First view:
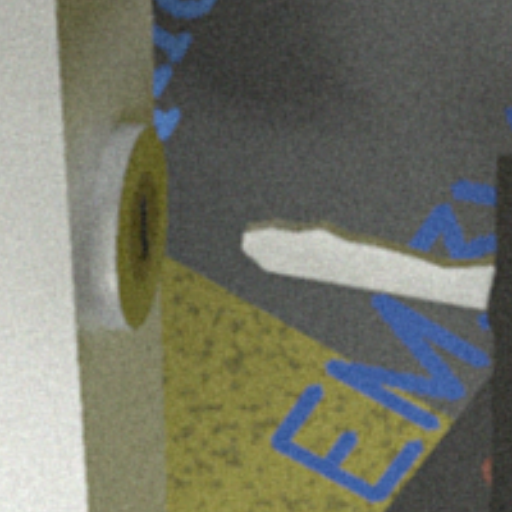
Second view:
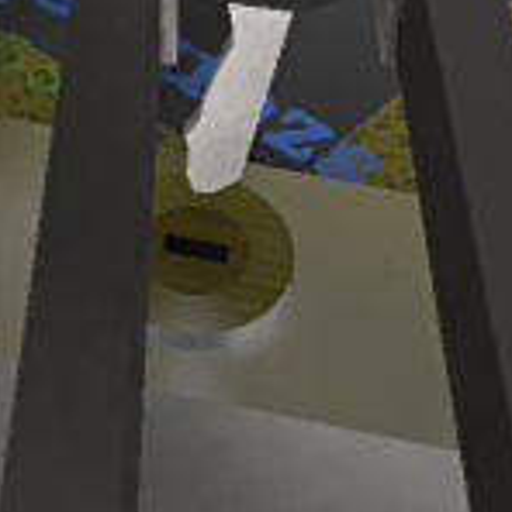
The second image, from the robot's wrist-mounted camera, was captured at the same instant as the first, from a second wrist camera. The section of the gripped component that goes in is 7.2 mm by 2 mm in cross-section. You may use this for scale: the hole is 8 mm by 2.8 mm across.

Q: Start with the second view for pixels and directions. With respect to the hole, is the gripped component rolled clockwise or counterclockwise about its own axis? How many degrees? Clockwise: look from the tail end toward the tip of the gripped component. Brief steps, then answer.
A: Across its tip, its midline runs from [193, 183] to [212, 185]
Matched to the hole, that would run from [193, 182] to [212, 187]
So it's rolled about 10° counterclockwise
Final answer: Counterclockwise, 10 degrees
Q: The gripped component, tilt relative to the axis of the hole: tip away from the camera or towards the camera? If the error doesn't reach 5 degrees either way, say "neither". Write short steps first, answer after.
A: Tip at [203, 184]
20 mm back along its center line: [238, 61]
If it were straight, that would be at [216, 57]
The difference has a component of 0.9 px towards the camera
At about 6.71 px/mm, that's 0.9 / 6.71 = 0.1 mm
Its tail end leans asin(0.1 / 20) = 0° that way
Final answer: neither
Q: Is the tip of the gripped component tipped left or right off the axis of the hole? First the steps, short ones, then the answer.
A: Tip at [203, 184]
20 mm back along its center line: [238, 61]
If it were straight, that would be at [216, 57]
The difference has a component of 22.0 px right
At about 9.76 px/mm, that's 22.0 / 9.76 = 2.3 mm
Its tail end leans asin(2.3 / 20) = 7° that way, so its tip points left
Final answer: Left
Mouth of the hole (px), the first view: [143, 228]
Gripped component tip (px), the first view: [245, 236]
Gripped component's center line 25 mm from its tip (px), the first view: [457, 274]
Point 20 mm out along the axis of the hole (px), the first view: [316, 241]
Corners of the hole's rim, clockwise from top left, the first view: [145, 191], [147, 253], [141, 264], [139, 201]
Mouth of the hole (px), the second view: [195, 249]
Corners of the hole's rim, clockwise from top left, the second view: [165, 233], [230, 245], [226, 264], [160, 252]
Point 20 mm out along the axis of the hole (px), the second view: [208, 134]
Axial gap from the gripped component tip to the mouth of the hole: 11.7 mm
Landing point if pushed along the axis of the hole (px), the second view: [195, 249]
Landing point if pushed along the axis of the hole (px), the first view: [143, 228]
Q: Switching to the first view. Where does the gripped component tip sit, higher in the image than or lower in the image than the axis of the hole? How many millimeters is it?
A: 0.0 mm
